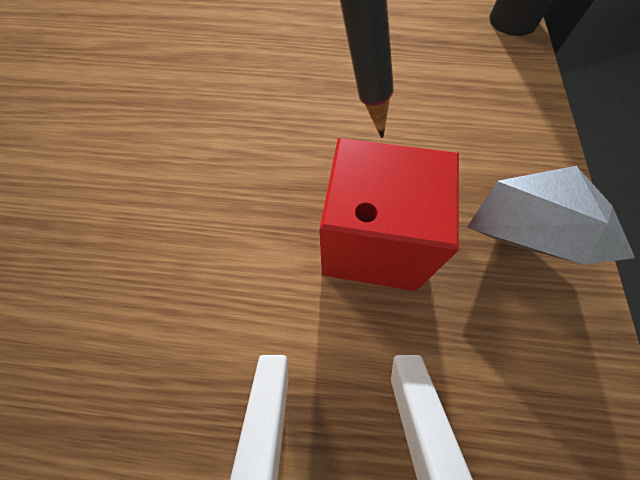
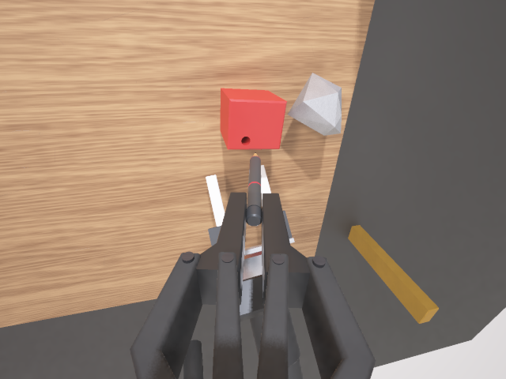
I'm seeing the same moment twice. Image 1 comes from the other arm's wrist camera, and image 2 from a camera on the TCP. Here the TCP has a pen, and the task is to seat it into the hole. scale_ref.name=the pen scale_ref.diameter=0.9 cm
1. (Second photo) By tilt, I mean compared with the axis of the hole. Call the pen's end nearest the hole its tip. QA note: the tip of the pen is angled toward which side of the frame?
Right

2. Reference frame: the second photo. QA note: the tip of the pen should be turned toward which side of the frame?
Left

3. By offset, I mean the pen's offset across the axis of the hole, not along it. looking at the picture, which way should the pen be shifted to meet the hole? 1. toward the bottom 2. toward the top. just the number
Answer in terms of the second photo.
1

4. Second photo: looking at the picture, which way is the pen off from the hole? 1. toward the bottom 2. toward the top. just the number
2
